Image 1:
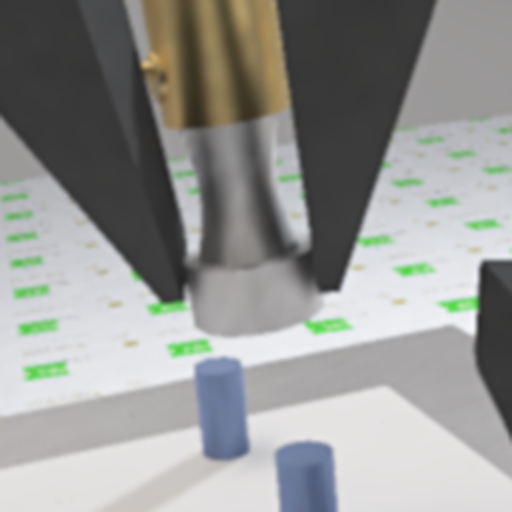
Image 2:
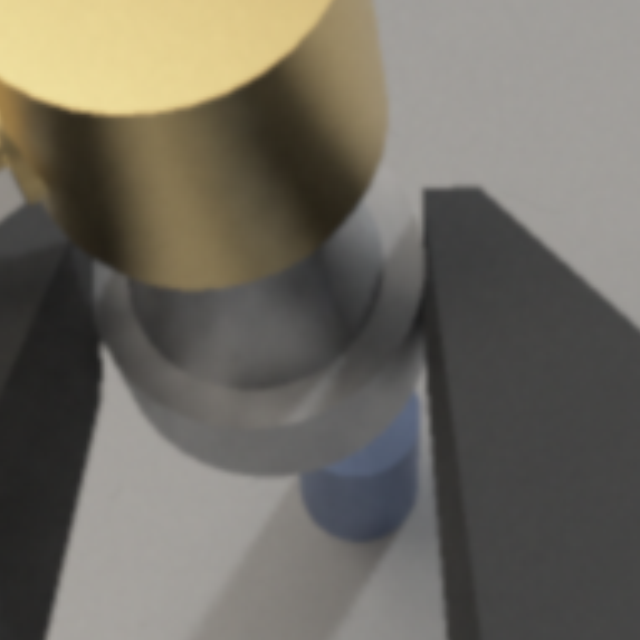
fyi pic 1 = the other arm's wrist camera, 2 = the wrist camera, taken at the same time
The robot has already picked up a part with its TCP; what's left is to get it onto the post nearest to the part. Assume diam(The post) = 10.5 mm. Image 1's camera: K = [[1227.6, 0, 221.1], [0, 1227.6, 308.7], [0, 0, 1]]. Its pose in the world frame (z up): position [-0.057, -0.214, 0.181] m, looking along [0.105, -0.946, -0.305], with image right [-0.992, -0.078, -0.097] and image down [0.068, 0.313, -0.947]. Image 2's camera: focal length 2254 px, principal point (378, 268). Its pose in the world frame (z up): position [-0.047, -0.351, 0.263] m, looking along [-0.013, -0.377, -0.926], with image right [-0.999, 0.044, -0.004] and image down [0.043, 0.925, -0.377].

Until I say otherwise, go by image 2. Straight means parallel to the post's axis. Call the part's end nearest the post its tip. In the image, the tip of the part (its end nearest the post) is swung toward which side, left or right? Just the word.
right
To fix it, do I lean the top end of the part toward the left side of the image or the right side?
Right side
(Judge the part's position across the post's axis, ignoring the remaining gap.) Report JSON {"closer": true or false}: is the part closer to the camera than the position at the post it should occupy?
{"closer": true}
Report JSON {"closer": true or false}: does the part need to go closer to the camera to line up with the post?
{"closer": false}
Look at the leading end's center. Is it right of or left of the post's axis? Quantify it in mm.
5 mm left
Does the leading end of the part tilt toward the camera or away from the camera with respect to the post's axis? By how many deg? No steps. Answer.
0°
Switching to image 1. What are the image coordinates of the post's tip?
(304, 452)
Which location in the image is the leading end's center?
(259, 314)
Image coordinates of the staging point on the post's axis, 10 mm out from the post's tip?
(299, 399)
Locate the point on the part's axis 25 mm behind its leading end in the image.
(234, 167)
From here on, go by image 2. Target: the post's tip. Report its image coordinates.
(356, 414)
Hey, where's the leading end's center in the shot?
(274, 326)
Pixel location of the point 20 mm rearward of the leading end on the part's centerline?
(237, 213)
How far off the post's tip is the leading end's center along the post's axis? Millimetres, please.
26 mm
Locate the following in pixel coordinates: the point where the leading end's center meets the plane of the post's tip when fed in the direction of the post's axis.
(290, 443)
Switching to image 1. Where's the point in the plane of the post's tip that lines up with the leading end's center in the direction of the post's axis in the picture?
(272, 459)
